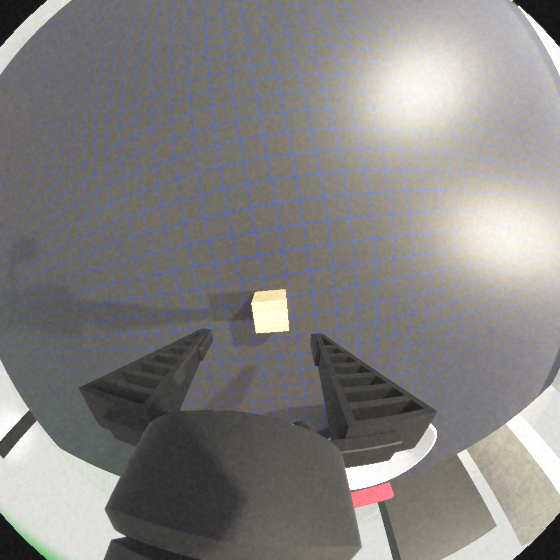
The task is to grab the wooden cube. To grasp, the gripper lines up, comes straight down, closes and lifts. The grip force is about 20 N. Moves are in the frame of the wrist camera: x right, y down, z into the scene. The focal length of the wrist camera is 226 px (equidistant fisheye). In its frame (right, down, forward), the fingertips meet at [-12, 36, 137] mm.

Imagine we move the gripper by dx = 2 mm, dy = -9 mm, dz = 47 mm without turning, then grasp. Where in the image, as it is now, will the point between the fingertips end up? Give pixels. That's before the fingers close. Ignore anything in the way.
[267, 313]

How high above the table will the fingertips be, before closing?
4 mm

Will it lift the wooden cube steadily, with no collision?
Yes

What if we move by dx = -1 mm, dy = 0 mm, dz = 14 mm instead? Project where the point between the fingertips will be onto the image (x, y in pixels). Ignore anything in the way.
[261, 333]

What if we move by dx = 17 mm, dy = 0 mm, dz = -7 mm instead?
[288, 341]

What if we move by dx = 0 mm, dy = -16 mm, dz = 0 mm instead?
[260, 313]

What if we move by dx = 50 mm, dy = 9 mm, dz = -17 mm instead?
[346, 358]

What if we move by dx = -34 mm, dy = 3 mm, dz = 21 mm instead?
[217, 333]

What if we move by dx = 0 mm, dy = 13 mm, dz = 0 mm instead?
[261, 358]

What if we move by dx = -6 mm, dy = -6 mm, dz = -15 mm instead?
[247, 333]

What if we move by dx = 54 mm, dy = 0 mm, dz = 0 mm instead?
[346, 337]
